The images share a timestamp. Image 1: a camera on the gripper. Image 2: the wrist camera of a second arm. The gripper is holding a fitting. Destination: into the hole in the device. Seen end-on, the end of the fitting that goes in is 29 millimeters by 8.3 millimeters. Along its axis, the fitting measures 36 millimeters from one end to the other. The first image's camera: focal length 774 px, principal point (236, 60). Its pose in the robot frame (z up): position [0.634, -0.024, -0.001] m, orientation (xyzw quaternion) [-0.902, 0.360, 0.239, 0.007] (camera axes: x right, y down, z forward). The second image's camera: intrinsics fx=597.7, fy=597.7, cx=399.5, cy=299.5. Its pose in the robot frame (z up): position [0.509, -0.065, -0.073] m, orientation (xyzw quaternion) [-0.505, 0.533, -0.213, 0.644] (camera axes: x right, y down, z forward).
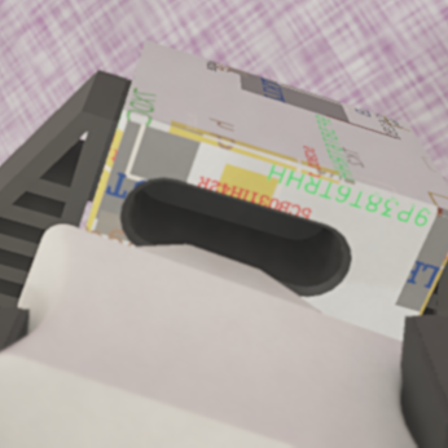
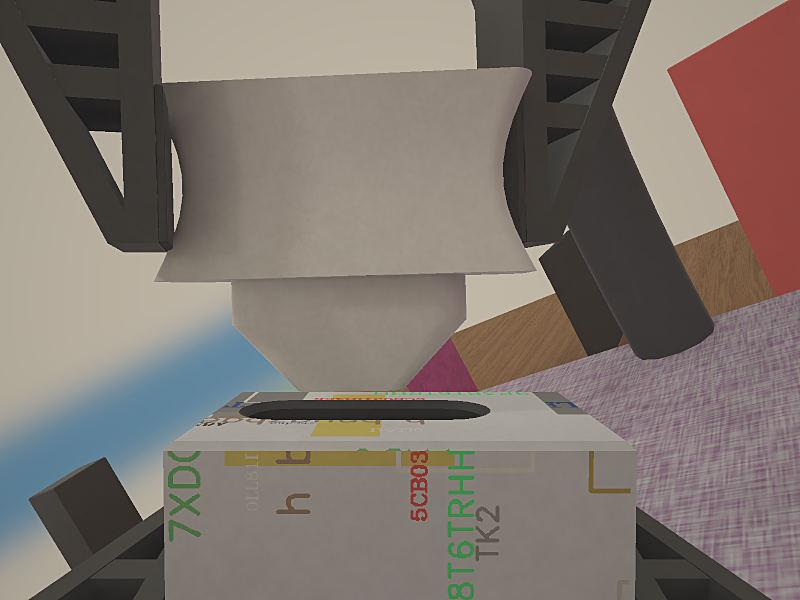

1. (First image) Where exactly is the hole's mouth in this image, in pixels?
(237, 239)
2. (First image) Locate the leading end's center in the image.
(219, 269)
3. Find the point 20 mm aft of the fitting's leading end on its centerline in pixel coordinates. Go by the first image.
(216, 368)
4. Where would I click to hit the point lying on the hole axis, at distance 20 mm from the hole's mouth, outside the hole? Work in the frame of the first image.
(243, 331)
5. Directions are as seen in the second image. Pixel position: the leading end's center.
(351, 388)
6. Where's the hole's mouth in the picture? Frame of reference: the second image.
(365, 409)
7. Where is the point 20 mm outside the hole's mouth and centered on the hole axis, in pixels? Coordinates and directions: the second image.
(364, 255)
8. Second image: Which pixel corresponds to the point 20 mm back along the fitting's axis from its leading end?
(346, 227)
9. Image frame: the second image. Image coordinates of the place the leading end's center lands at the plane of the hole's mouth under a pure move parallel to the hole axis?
(351, 414)
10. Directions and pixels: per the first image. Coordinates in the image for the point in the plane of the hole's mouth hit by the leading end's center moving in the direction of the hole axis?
(219, 256)
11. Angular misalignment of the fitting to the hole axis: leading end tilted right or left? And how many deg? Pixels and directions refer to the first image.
1° right
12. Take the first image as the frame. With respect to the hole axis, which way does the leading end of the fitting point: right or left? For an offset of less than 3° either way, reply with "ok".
ok
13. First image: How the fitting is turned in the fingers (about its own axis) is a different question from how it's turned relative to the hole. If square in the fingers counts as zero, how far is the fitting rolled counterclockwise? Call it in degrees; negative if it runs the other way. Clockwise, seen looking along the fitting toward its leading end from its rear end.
-20
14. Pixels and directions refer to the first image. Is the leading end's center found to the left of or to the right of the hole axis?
Left
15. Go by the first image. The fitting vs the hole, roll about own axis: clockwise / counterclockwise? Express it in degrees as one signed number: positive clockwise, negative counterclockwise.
+3
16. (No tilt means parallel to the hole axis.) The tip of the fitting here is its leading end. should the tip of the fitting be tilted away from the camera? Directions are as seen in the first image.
no
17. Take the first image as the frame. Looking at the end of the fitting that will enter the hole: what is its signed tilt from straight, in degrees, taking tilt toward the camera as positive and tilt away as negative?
-2°
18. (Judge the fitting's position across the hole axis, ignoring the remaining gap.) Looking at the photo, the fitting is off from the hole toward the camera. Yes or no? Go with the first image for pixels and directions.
No
